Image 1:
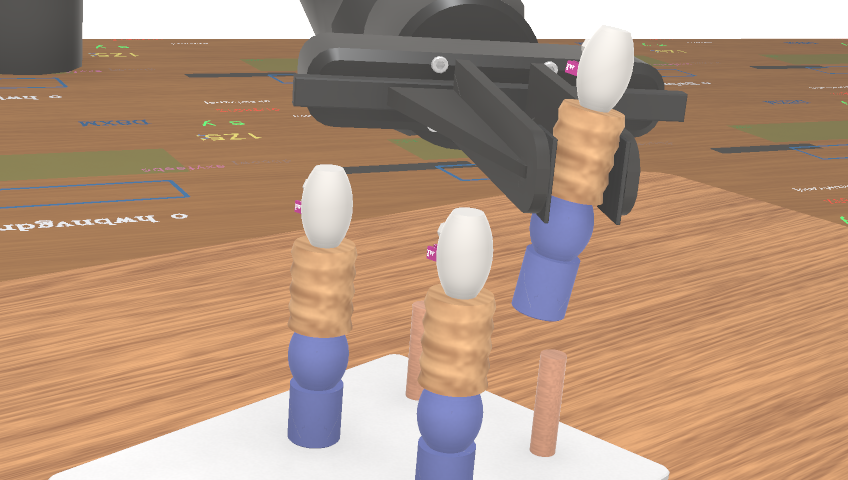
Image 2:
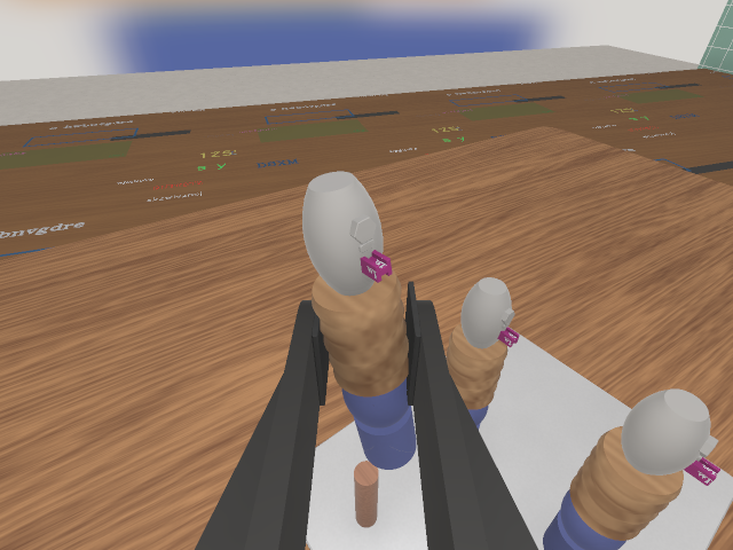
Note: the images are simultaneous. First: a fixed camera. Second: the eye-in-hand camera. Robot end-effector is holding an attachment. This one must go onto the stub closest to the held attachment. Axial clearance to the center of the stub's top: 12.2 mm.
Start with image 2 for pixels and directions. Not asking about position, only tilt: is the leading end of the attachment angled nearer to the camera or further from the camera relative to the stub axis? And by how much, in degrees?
0°
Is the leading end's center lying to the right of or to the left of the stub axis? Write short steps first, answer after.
Leading end at (389, 443), stub at (366, 473)
Gap along the axis ≈ 12.2 mm
Pushed straight on, it lands at (388, 468)
Its miss has a component of 21.7 px to the right
Scale that way ≈ 3.75 px/mm
Offset = 21.7 / 3.75 = 5.8 mm
=> right
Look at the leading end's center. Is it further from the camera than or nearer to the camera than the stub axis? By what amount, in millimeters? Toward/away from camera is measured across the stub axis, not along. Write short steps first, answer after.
Image 2: leading end at (389, 443), stub at (366, 473)
Image 1: leading end at (537, 310), stub at (553, 354)
Let g be the gap along the axis, d the offset away from image 2's camera, and s the offset to the right in image 2
s ≈ 5.8 mm
In image 2 it looks 6.5 mm out along the axis: 0.44 g + 0.9 d - 0.05 s = 6.5
In image 1 it looks 10.1 mm out along the axis: 0.93 g - 0.36 d - 0.1 s = 10.1
Solving: g = 12.1 mm, d = 1.6 mm
=> further, 1.6 mm
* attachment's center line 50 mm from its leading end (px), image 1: (592, 115)
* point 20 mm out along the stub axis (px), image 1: (562, 279)
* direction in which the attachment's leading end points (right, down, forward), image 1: [-0.23, 0.93, 0.28]
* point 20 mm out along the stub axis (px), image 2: (366, 431)
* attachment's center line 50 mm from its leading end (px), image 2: (355, 290)
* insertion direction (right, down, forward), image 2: [0.00, 0.79, 0.61]
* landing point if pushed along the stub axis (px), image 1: (532, 356)
